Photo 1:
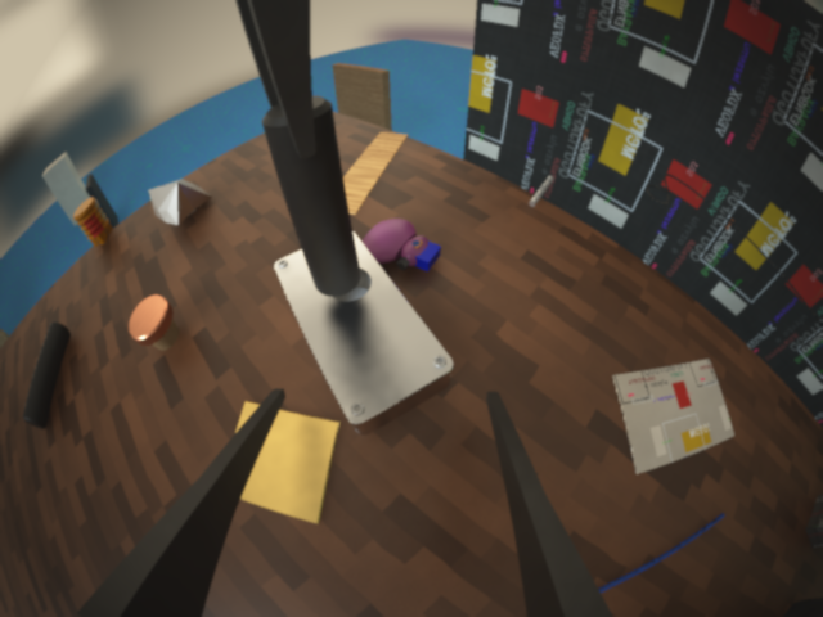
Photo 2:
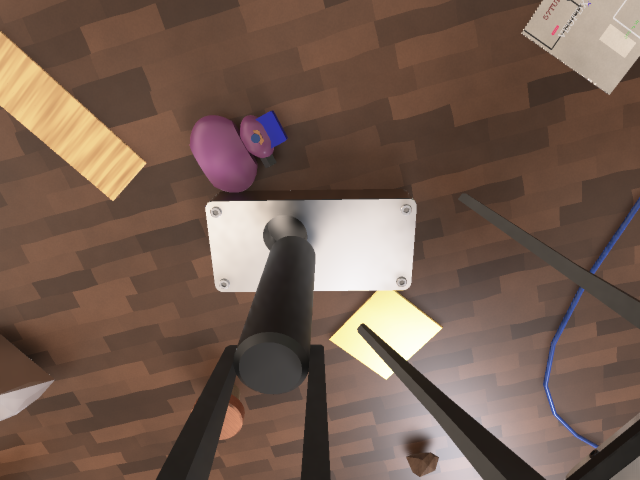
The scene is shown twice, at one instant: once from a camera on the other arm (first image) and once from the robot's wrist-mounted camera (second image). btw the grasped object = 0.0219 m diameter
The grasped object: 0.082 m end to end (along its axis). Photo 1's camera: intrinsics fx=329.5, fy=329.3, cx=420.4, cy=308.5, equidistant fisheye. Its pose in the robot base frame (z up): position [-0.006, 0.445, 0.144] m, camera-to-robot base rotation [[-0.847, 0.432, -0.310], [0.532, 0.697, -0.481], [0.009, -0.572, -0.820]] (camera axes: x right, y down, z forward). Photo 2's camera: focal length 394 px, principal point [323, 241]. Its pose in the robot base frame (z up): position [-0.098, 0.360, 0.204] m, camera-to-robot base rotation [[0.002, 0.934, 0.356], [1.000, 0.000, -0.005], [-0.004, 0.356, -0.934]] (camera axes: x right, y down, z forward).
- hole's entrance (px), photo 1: [349, 283]
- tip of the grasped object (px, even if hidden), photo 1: [338, 280]
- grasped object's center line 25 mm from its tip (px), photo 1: [327, 240]
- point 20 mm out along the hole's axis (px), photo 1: [342, 255]
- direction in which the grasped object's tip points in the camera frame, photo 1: [-0.01, 0.57, 0.82]
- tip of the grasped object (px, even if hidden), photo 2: [292, 255]
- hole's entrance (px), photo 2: [285, 236]
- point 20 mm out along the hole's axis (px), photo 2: [280, 251]
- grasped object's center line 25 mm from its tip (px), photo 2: [288, 279]
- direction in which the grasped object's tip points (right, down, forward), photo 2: [0.00, -0.36, 0.93]
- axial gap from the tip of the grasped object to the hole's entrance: 10.9 mm
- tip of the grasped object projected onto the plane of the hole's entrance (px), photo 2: [294, 247]
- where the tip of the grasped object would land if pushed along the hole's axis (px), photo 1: [342, 294]
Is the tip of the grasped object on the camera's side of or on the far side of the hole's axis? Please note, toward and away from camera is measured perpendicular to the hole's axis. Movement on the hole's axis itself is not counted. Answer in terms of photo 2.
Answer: far side
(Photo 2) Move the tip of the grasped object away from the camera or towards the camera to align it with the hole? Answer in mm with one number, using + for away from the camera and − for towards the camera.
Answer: -4.7
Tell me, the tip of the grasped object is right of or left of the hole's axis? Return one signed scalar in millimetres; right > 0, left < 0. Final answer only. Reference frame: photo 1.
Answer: -4.9
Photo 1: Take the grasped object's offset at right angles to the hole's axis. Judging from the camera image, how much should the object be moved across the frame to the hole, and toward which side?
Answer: 4.9 mm toward the right
